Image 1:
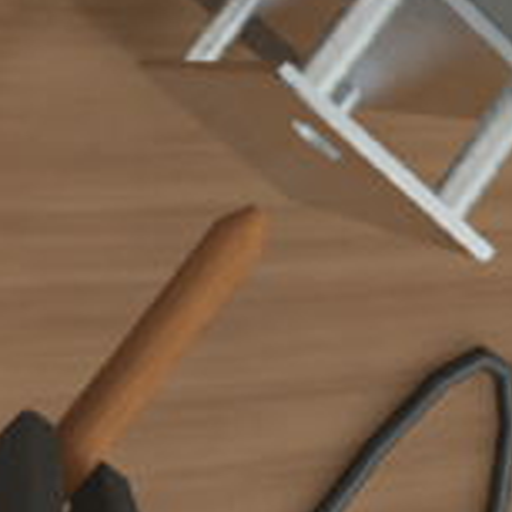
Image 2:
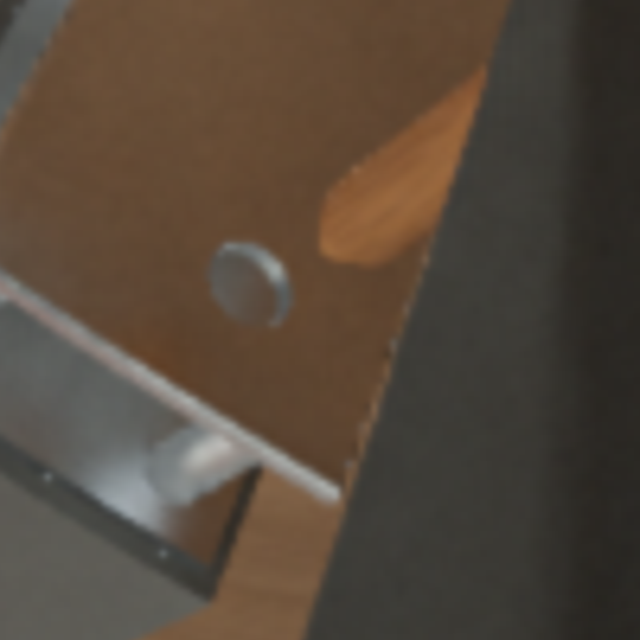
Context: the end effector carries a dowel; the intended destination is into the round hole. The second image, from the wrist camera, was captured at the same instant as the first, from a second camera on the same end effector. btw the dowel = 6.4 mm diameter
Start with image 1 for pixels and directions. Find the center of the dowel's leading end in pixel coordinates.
(259, 209)
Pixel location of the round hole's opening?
(317, 140)
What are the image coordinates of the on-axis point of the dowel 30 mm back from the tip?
(95, 421)
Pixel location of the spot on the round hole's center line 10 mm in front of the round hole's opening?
(264, 209)
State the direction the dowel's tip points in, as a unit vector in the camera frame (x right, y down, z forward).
[0.61, -0.78, 0.15]
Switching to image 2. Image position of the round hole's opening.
(250, 285)
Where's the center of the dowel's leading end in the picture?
(333, 245)
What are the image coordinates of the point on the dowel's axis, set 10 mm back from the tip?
(413, 185)
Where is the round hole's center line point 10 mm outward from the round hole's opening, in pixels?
(324, 233)
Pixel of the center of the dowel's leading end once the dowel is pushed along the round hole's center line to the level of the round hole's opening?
(255, 298)
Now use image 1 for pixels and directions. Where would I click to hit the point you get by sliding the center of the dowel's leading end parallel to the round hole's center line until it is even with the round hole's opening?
(314, 136)
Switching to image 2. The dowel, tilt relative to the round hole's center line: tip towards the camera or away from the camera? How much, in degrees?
0 degrees
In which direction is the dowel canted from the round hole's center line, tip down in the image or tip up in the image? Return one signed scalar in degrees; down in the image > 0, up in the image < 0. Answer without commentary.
2
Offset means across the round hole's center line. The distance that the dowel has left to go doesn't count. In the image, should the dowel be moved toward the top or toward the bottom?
Top
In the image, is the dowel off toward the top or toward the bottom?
Bottom
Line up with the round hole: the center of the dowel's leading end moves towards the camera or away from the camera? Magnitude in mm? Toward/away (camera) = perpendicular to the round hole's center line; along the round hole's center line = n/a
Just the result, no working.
0 mm
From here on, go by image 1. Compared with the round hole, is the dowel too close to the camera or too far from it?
Too close
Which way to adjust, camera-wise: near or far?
Far.
